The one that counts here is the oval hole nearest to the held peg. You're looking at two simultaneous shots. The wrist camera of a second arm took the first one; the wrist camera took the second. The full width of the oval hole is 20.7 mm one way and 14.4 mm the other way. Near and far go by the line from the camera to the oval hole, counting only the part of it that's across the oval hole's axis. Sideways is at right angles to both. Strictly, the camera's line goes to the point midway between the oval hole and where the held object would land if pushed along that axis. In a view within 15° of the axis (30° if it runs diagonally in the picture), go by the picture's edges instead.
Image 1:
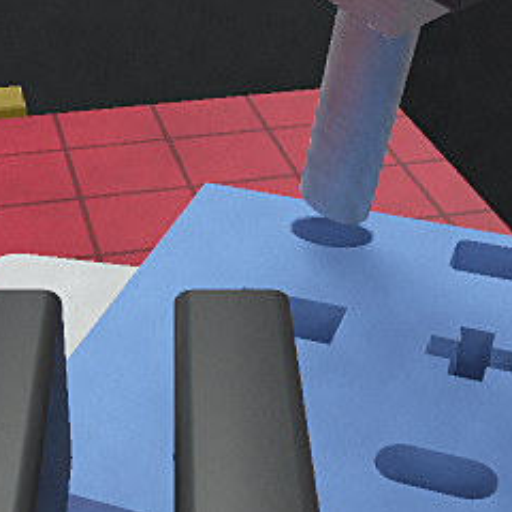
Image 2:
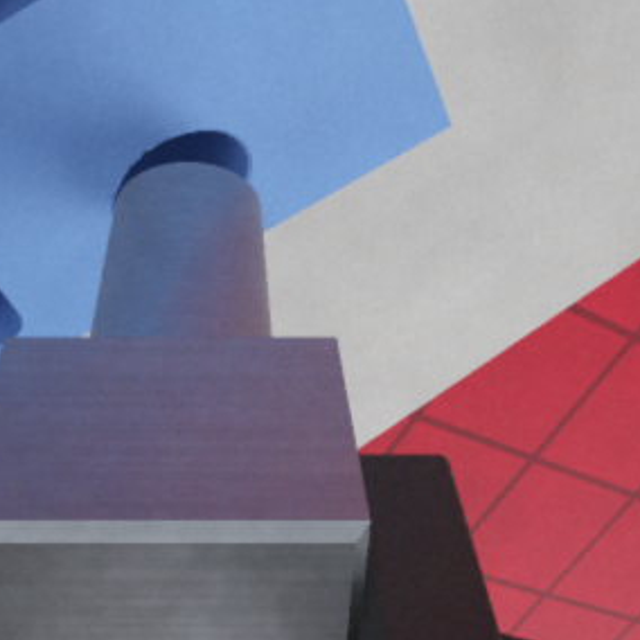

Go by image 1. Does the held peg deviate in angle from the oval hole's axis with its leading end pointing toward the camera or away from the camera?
Away

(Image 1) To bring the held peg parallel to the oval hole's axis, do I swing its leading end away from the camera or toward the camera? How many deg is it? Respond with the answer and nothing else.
Toward, 12°

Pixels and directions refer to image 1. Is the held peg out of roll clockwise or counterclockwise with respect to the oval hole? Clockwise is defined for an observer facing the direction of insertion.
Clockwise

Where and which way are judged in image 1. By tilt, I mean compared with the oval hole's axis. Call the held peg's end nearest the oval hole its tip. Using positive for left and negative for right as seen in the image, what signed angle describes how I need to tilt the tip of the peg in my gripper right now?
-7°

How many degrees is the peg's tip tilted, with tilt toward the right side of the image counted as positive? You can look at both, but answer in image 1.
-7°

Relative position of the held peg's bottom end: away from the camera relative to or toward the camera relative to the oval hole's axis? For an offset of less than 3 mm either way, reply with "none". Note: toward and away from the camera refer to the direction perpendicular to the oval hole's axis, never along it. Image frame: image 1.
none

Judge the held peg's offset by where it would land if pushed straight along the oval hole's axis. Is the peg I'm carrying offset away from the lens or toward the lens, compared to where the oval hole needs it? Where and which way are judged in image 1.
It's offset toward the lens.
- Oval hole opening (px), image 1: (331, 230)
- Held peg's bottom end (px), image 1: (333, 203)
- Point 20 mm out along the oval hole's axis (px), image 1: (336, 159)
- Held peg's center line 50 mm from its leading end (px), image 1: (375, 30)
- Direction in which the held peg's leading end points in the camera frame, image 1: [-0.09, 0.70, 0.71]
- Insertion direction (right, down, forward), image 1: [0.01, 0.84, 0.54]
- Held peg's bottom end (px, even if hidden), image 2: (188, 207)
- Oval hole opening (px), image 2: (182, 187)
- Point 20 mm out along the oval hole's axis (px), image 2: (213, 255)
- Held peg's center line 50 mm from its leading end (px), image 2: (177, 406)
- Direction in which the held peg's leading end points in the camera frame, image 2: [0.00, -0.57, 0.82]
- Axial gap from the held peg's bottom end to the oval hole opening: 9 mm
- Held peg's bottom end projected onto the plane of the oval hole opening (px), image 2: (175, 179)
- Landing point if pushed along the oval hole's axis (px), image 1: (330, 234)
